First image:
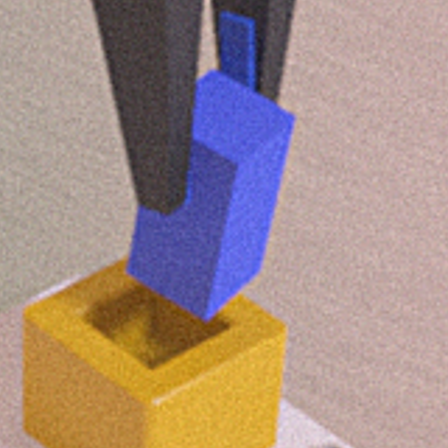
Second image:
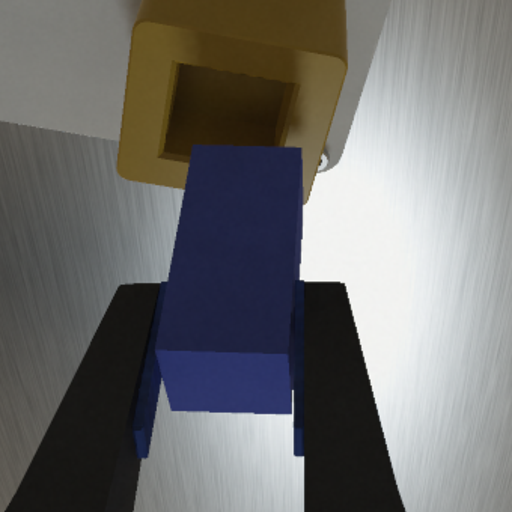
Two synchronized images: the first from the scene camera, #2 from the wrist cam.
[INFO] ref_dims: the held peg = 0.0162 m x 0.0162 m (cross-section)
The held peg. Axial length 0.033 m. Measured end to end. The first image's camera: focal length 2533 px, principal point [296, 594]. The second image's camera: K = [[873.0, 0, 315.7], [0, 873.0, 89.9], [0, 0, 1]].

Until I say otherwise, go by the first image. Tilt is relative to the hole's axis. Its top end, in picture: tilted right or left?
right
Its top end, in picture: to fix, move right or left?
left
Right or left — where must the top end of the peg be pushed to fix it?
It must be pushed to the left.
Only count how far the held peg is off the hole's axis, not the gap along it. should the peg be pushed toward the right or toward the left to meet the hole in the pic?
toward the left
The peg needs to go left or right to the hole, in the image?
Left
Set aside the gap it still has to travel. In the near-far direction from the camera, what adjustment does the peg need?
Move it nearer the camera.
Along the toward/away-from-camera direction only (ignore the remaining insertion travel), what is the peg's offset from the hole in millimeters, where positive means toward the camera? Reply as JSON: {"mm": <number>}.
{"mm": -1.2}
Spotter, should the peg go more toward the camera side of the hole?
Yes
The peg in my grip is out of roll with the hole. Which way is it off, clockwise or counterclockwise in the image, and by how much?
Counterclockwise, by 12.7°.
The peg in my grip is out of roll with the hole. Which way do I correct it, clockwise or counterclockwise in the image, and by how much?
Clockwise, by 12.7°.
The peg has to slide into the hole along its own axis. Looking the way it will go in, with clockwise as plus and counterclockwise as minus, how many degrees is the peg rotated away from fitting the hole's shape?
-12.7°
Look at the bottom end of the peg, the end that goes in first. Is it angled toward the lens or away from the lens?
away
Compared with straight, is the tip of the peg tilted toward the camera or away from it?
The tip is tilted 6.0° away from the camera.
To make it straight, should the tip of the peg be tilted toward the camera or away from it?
The tip should be tilted 6.0° toward the camera.
